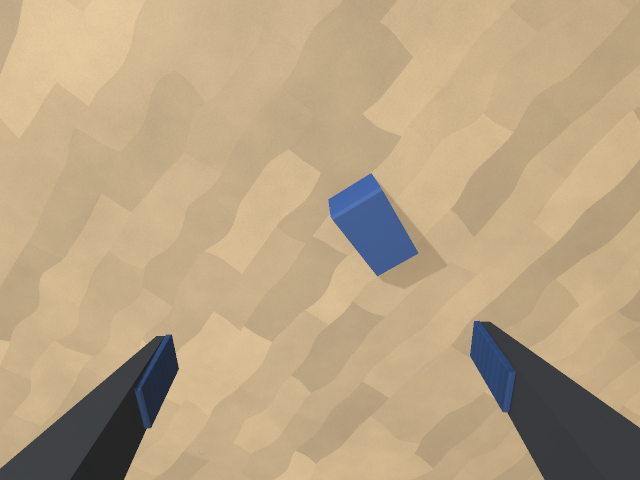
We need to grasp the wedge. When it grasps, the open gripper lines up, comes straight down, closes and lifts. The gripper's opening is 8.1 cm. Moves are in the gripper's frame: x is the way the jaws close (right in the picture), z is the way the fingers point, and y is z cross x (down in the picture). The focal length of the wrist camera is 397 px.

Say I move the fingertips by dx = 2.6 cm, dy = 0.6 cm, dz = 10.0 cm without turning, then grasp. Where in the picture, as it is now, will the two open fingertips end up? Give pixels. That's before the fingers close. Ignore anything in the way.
[289, 236] and [447, 229]

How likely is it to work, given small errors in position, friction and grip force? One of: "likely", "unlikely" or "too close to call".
unlikely

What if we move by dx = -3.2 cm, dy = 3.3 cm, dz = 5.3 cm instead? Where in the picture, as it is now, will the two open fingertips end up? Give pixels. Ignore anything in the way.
[154, 341] and [343, 333]

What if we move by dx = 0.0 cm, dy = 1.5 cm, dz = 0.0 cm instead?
[184, 394] and [466, 382]

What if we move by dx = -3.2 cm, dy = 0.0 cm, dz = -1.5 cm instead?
[23, 395] and [362, 380]

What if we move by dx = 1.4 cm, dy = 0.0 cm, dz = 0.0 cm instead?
[228, 349] and [523, 335]

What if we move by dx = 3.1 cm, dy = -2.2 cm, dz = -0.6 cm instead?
[281, 285] and [616, 271]

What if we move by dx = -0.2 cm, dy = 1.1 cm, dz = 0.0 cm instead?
[175, 384] and [461, 372]

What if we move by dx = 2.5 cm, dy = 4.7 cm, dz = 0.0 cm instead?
[279, 471] and [535, 460]

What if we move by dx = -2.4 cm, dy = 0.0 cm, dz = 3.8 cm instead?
[143, 289] and [366, 279]
